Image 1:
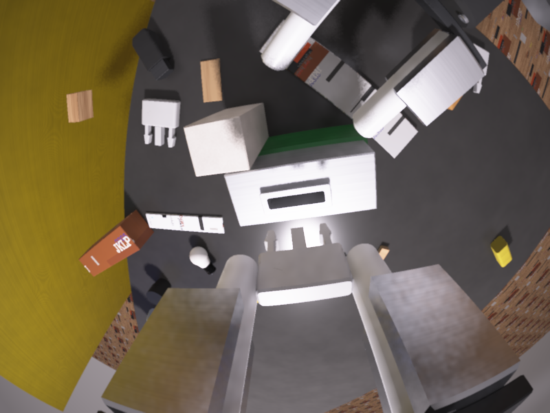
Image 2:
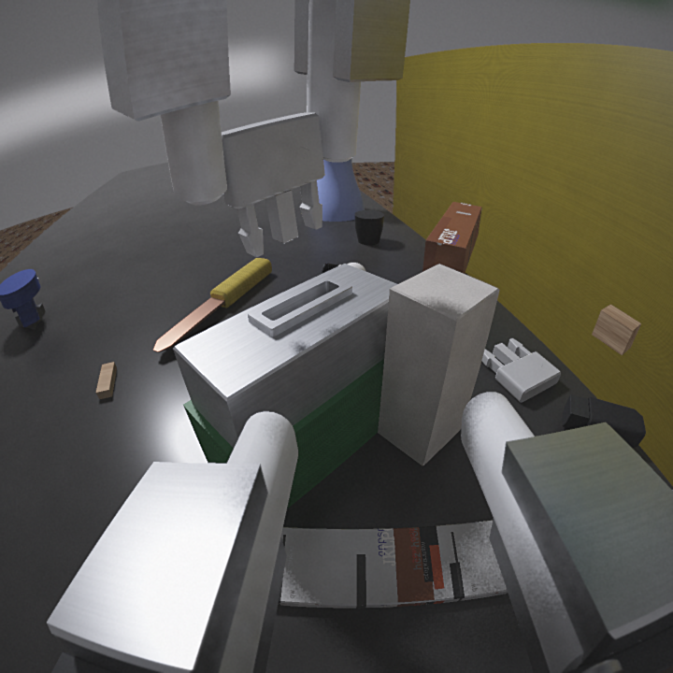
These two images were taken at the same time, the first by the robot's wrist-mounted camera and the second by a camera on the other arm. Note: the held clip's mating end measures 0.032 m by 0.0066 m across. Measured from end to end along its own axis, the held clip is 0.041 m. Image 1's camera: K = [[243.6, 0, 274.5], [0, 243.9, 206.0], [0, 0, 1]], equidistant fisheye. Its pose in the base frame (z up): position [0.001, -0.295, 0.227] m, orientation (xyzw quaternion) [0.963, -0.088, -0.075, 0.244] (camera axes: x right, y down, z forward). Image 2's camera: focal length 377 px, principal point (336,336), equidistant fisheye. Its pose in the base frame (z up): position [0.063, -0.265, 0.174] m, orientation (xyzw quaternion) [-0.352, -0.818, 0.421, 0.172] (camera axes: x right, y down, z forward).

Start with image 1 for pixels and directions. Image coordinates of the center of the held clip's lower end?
(297,232)
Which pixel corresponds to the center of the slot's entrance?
(296,200)
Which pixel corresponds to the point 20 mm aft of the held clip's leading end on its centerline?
(301,258)
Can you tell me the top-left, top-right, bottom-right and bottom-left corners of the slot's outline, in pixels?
(266,198), (324,190), (326,202), (269,210)
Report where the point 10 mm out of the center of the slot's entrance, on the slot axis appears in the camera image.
(295,209)
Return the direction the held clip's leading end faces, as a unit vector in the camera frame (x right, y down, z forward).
[0.00, -0.47, 0.88]
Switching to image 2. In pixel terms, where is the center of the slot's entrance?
(302,299)
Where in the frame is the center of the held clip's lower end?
(285,238)
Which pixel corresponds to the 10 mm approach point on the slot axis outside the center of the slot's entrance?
(300,274)
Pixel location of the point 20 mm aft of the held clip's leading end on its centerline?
(276,184)
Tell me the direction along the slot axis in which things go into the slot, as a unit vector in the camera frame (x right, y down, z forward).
[0.02, 0.81, 0.59]
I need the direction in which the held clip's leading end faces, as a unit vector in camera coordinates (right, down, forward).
[0.09, 0.76, 0.64]
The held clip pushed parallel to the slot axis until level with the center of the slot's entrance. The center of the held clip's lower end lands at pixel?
(290,293)
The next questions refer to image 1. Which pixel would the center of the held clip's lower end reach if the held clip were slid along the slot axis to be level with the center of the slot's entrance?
(298,210)
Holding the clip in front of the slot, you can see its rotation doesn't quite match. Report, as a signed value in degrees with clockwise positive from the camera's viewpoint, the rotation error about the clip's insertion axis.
+2.9 degrees
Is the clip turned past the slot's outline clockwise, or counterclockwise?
clockwise
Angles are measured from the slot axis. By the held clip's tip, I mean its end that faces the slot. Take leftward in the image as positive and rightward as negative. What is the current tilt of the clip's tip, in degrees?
5.7°
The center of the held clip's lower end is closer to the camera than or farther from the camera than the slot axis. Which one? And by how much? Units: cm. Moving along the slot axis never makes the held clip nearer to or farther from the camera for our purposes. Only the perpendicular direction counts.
0.63 cm farther
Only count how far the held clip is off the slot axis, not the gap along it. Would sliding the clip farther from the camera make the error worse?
Yes
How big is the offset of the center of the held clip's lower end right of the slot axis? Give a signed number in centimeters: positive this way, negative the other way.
0.15
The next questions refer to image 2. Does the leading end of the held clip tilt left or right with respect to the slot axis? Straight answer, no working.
right
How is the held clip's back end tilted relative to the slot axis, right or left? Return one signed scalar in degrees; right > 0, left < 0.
-4.5
